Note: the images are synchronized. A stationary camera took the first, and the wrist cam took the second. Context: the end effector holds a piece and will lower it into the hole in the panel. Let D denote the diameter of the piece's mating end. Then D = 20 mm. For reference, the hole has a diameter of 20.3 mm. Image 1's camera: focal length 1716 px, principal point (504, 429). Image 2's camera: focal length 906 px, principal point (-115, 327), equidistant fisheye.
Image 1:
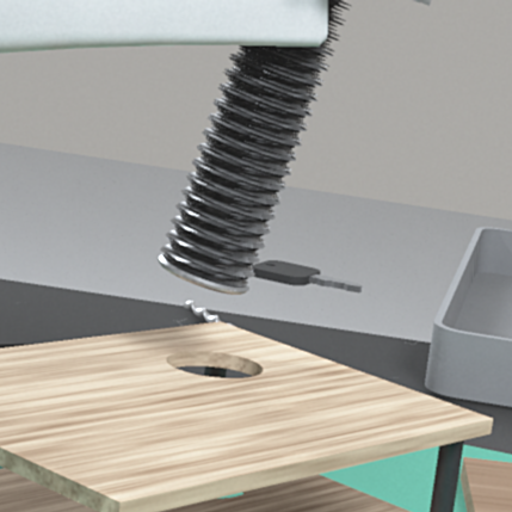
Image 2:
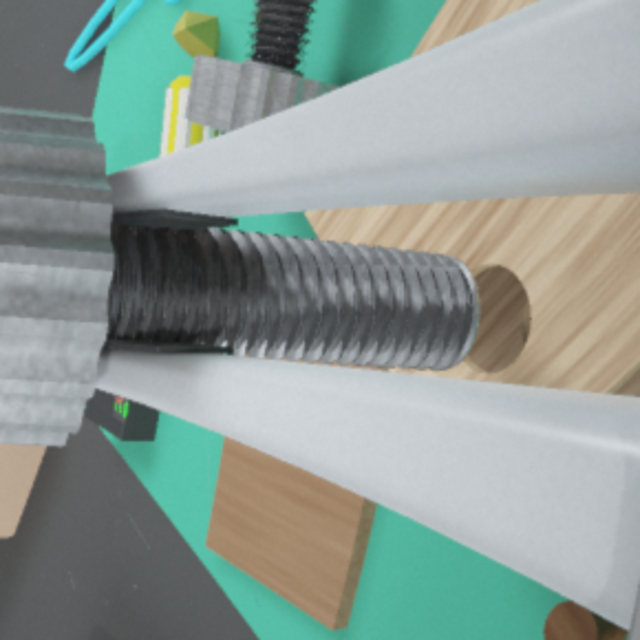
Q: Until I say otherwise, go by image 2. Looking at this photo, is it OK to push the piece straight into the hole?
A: No. Swing the piece's back end 13° towards the camera, pivoting on its tip. Move the piece 4.5 mm away from the camera. Then guide it straight in.
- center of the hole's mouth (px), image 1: (215, 364)
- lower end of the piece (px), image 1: (202, 277)
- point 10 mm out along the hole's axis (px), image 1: (220, 318)
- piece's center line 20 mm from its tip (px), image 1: (234, 186)
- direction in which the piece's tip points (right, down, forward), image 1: [-0.37, 0.90, 0.23]
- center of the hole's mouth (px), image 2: (488, 318)
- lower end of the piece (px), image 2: (447, 313)
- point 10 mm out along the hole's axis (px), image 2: (457, 315)
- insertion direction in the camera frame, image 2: [0.96, 0.04, 0.26]
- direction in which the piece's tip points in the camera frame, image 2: [1.00, 0.07, 0.04]
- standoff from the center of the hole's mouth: 18.4 mm
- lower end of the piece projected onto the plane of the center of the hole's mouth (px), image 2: (507, 318)
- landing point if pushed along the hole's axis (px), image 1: (193, 362)
